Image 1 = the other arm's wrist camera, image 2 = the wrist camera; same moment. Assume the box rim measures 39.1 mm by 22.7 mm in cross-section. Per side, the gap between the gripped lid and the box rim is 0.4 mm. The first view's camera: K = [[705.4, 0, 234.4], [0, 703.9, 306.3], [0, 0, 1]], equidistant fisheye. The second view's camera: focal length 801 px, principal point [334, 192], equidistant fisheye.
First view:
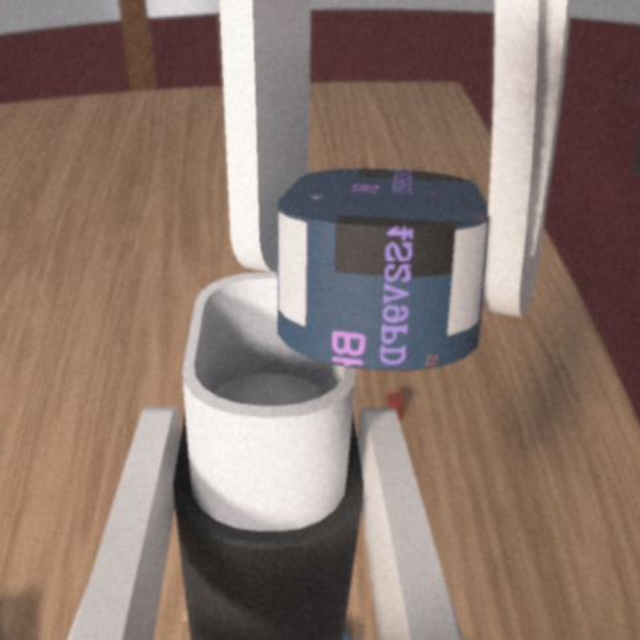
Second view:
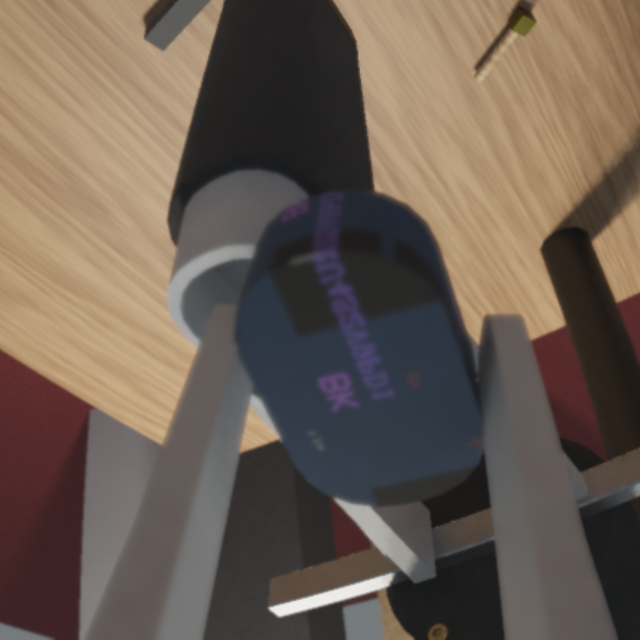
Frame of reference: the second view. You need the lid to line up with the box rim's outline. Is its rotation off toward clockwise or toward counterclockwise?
It's off toward clockwise.

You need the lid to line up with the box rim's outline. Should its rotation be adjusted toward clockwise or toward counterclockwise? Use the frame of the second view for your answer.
It should be adjusted toward counterclockwise.

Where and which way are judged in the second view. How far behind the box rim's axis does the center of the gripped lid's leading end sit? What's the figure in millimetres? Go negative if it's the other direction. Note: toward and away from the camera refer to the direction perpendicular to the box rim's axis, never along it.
-7.8

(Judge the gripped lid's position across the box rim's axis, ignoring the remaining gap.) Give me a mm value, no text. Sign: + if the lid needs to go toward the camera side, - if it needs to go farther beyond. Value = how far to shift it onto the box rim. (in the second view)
-7.8

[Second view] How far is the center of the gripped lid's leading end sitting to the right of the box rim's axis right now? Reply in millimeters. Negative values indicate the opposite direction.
13.6

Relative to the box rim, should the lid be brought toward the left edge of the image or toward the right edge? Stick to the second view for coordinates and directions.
It should be brought toward the left edge.

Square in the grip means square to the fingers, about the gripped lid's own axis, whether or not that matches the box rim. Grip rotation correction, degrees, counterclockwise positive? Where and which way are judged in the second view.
-19.7°

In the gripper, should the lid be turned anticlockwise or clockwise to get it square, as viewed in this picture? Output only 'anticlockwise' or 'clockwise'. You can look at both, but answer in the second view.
clockwise

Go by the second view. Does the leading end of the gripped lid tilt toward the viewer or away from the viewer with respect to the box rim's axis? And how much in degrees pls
away, 7.9°

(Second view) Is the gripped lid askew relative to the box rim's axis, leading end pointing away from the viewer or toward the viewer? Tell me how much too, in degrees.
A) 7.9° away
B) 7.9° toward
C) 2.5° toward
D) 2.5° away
A

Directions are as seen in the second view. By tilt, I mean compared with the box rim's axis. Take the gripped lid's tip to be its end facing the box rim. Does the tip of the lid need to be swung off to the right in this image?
No.
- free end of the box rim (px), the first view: [269, 333]
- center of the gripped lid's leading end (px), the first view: [381, 307]
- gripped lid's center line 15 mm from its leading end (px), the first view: [386, 202]
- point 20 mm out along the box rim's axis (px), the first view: [269, 199]
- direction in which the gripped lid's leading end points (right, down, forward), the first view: [0.02, 0.94, 0.34]
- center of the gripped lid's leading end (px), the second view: [368, 321]
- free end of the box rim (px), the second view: [276, 342]
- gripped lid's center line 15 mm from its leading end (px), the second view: [365, 388]
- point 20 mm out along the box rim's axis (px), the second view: [272, 444]
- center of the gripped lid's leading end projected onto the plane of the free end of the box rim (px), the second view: [366, 302]
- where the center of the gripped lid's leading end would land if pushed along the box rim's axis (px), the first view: [379, 333]
